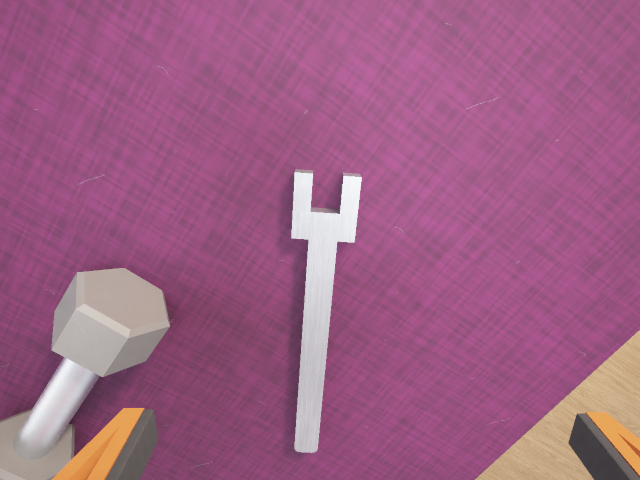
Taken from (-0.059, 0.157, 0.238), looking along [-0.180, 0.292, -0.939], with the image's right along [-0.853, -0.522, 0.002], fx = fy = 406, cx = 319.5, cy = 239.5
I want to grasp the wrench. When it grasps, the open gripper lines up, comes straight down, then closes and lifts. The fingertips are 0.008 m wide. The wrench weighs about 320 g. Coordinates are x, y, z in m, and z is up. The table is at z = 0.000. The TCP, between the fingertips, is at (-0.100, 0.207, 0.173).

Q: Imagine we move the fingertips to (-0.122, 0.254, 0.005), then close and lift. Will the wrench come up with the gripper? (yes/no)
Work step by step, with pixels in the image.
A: Open fingertips: (257, 284) and (389, 286)
Their height above the table: 0.005 m
Way in: clear.
The fingers overlap it by 0.005 m from their tips.
Width at the pads: 0.017 m
Once gripped, the pads press on it about 5° from head-on.
Weight: about 320 g
Center of mass: (316, 315), 0.022 m horizontally from the middle of where it's gripped
The pads can hold that.
Answer: yes

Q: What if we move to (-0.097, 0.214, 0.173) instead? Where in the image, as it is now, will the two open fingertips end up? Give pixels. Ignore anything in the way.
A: (127, 439) and (534, 443)

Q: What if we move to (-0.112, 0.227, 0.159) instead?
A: (187, 455) and (516, 458)

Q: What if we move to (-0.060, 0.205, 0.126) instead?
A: (93, 240) and (381, 243)
